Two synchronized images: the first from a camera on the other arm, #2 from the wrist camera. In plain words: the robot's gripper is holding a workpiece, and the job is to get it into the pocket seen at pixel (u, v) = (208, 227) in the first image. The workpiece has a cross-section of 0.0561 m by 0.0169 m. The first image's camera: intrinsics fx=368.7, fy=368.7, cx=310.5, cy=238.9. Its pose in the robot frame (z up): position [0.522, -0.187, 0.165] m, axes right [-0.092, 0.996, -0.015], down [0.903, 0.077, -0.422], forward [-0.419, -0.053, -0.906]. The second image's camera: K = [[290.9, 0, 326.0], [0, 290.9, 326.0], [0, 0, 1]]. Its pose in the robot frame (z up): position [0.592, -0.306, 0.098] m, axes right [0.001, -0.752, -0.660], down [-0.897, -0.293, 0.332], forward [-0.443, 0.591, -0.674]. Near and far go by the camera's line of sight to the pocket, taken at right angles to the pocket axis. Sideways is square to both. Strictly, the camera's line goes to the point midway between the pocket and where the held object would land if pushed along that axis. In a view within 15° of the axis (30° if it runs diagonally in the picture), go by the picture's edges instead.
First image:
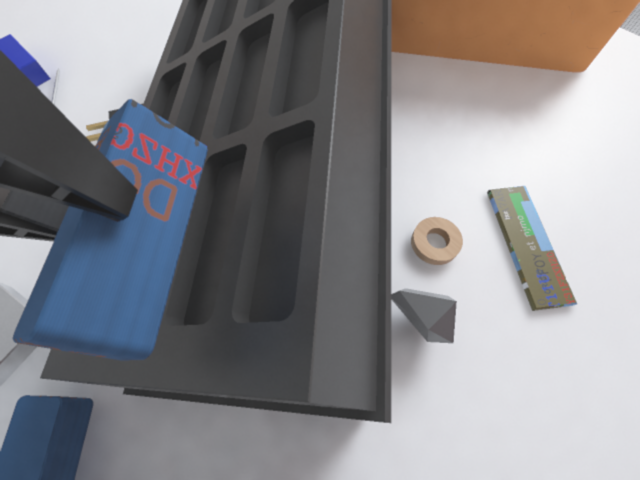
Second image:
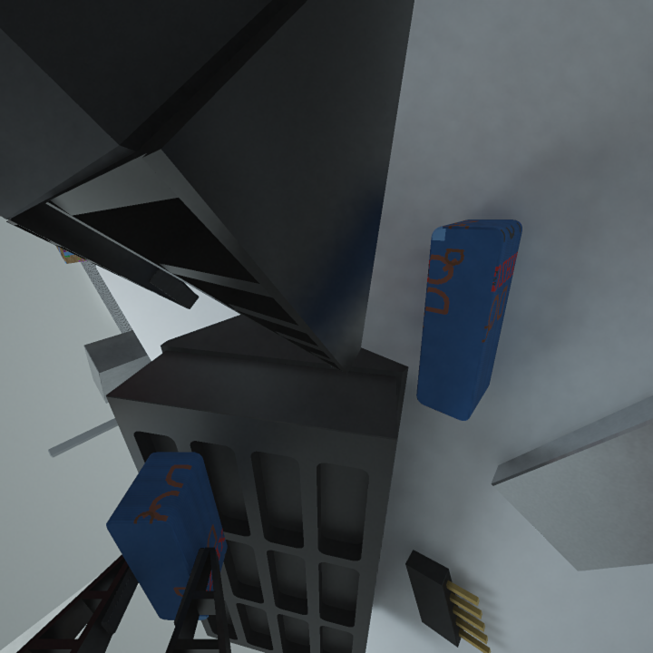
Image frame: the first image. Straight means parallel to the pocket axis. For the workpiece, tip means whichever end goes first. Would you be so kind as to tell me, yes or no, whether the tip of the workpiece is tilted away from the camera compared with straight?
No
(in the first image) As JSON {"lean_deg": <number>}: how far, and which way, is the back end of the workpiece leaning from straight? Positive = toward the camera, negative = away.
{"lean_deg": -10}
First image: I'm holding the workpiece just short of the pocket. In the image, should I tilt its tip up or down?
Down
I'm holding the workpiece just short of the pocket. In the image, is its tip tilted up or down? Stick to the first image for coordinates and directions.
Up
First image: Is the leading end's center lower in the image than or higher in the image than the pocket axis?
lower
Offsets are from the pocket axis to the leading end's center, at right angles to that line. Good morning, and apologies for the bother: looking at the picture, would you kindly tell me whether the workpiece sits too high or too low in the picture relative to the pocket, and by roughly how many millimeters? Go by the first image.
Too low, by 9.3 mm
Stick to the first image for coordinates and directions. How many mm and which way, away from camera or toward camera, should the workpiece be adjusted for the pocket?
7.3 mm away from the camera.
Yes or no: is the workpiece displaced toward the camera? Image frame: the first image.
Yes
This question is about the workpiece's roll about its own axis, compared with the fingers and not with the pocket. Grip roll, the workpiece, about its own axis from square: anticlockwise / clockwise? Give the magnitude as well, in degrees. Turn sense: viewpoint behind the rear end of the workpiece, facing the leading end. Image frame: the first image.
0°
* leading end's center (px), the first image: x=167, y=244
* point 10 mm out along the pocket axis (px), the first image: x=182, y=211
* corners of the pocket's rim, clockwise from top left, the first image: x=206, y=156, x=248, y=141, x=210, y=324, x=162, y=326
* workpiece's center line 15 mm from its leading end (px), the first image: x=106, y=220
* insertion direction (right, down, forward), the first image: [0.51, 0.40, 0.76]
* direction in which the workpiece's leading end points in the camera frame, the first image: [0.67, 0.38, 0.64]
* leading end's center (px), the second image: x=193, y=505
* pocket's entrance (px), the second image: x=222, y=493
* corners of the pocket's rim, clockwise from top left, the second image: x=188, y=439, x=233, y=447, x=251, y=538, x=214, y=529
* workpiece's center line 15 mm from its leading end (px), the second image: x=173, y=553
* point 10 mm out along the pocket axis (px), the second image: x=209, y=517
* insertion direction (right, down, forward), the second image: [0.19, -0.43, 0.88]
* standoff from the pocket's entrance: 13.1 mm
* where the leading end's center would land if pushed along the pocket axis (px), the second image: x=213, y=473
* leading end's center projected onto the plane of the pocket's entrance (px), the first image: x=205, y=263
